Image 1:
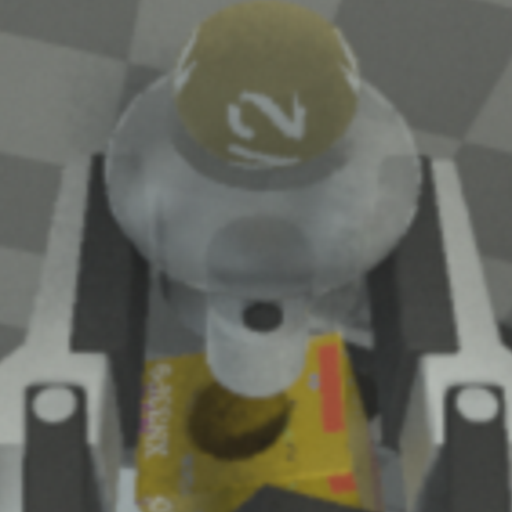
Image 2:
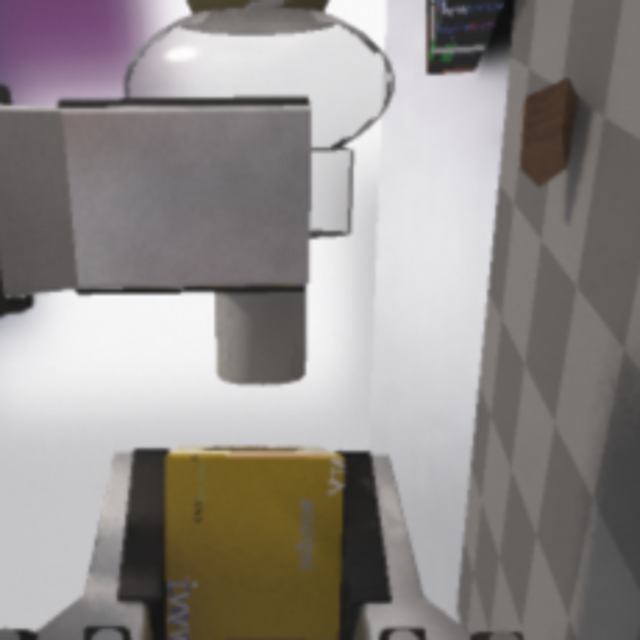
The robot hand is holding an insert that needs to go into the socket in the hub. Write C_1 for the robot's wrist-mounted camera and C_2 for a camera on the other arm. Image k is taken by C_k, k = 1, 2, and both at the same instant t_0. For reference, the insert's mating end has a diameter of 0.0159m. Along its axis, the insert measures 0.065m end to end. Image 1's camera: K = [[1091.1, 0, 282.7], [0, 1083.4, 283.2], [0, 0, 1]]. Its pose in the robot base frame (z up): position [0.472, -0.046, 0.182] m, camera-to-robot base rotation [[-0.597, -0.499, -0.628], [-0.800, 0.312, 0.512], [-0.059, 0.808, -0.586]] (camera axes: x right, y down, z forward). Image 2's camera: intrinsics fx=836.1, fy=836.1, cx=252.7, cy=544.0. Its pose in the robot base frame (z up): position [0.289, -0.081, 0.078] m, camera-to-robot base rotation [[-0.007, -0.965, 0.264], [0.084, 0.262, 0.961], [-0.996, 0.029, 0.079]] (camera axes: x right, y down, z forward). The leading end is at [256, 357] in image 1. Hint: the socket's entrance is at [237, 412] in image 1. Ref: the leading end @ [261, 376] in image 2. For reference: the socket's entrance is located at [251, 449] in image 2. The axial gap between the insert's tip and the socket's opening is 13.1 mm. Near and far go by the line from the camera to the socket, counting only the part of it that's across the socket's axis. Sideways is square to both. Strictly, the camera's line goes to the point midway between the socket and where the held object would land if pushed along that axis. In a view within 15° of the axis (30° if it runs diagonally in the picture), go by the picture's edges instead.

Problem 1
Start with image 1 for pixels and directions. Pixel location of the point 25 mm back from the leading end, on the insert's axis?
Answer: [260, 261]

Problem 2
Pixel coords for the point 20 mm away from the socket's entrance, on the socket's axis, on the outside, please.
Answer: [207, 345]

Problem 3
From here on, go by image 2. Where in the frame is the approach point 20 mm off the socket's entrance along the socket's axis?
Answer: [252, 338]

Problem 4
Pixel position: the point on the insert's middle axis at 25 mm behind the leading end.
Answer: [260, 224]

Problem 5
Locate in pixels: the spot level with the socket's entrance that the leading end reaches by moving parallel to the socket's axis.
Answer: [260, 451]

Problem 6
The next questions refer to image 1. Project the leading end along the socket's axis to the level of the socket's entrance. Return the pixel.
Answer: [274, 400]

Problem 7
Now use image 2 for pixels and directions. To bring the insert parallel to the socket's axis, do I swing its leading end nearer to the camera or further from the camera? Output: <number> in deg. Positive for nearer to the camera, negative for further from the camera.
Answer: 14

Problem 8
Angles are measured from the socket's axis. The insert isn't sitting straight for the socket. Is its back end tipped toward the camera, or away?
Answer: Toward

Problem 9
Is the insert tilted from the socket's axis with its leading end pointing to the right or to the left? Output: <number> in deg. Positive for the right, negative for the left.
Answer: 1

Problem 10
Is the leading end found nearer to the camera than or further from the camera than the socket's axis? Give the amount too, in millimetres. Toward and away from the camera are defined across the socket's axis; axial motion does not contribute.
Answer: 6 mm nearer

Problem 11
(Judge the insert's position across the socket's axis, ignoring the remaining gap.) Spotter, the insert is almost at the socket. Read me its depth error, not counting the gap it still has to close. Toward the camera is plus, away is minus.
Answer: +6 mm

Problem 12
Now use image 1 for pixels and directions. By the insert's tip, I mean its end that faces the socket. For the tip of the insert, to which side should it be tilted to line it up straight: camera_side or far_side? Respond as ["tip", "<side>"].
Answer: ["tip", "camera_side"]

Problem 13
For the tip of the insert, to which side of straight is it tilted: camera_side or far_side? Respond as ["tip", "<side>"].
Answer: ["tip", "far_side"]
